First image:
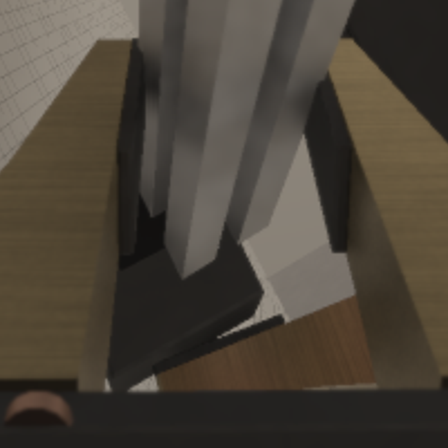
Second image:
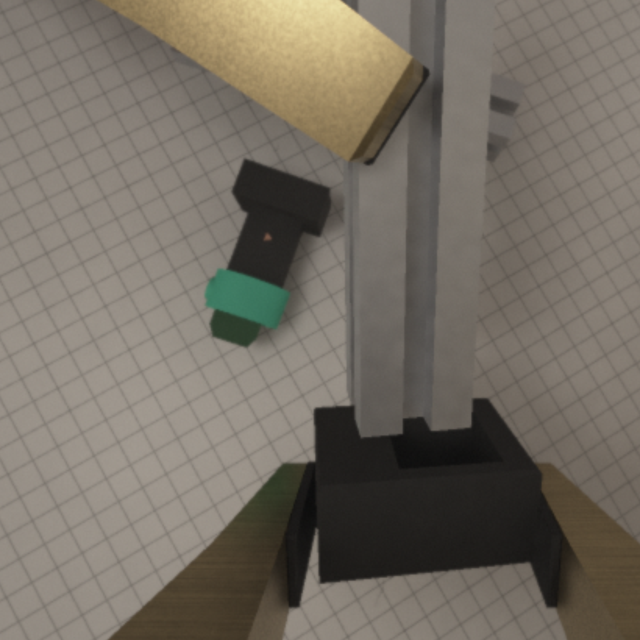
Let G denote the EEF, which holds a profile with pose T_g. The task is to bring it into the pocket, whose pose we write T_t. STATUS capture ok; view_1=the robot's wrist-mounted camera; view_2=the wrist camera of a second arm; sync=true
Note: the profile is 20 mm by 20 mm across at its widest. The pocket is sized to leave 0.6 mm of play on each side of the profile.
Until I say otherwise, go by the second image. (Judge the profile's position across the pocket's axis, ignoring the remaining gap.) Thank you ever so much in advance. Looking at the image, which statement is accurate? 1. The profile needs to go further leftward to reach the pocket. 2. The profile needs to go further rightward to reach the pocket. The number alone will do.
2
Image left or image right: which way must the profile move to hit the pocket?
Image right
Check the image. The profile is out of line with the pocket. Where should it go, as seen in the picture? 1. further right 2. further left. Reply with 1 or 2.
1
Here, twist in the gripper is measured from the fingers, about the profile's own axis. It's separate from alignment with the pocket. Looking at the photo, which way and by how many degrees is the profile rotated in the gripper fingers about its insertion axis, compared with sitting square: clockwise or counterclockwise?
counterclockwise, 29°
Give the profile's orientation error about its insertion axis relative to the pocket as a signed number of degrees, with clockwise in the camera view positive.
-3°
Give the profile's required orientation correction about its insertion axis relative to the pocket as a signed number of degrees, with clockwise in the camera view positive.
3°
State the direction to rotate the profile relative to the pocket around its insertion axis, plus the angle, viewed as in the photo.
clockwise, 3°
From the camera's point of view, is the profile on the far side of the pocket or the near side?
The near side
